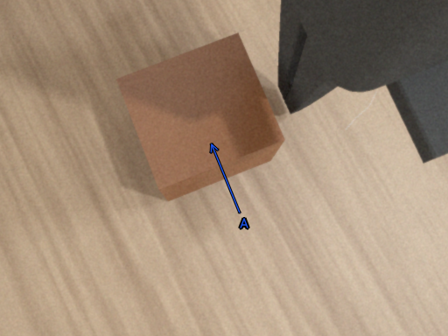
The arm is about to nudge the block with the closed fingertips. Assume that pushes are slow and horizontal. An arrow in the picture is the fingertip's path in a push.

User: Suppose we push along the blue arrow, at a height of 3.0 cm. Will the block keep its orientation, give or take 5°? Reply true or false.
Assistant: true
